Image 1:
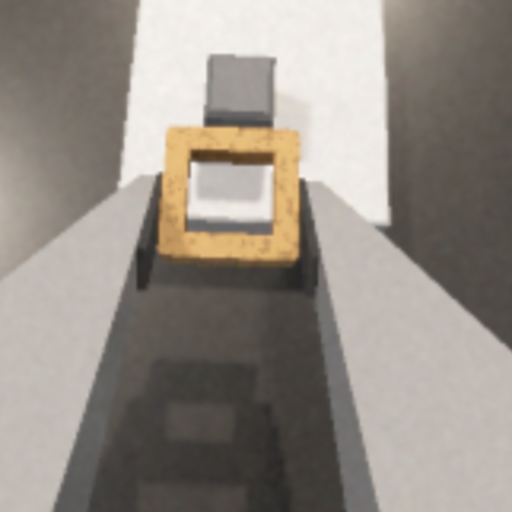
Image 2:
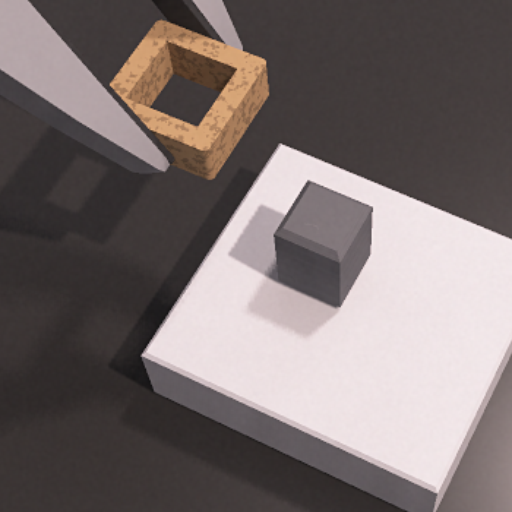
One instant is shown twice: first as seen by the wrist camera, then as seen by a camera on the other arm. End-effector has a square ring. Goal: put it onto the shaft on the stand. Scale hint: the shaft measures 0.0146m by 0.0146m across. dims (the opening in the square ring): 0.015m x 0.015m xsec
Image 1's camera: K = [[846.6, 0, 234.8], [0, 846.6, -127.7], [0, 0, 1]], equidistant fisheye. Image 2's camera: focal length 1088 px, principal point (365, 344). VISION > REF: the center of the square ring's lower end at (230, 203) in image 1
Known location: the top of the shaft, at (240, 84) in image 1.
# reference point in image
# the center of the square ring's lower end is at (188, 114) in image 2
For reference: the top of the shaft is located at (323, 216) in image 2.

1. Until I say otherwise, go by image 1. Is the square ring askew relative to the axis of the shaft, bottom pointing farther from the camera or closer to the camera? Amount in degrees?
0°

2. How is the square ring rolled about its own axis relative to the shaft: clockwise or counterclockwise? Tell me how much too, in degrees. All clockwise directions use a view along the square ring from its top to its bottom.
1° counterclockwise

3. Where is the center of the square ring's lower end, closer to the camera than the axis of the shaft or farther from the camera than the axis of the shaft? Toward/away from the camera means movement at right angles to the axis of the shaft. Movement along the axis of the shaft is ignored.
Closer

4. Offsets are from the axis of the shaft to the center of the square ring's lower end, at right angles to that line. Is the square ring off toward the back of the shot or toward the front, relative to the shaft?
Toward the front
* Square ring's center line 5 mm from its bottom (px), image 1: (230, 197)
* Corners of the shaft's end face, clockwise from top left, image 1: (213, 57), (269, 59), (268, 112), (210, 109)
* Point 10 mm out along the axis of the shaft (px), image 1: (241, 66)
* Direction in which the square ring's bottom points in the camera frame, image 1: [-0.01, 0.58, 0.81]
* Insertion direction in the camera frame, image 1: [-0.01, 0.58, 0.81]
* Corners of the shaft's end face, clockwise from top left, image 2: (310, 183), (363, 205), (336, 251), (282, 227)
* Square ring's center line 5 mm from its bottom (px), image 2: (184, 97)
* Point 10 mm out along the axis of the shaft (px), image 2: (322, 187)
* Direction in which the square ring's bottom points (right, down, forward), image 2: [-0.02, 0.45, 0.89]
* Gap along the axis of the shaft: 14.1 mm
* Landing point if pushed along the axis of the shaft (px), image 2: (197, 159)
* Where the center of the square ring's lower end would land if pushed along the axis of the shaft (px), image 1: (229, 219)
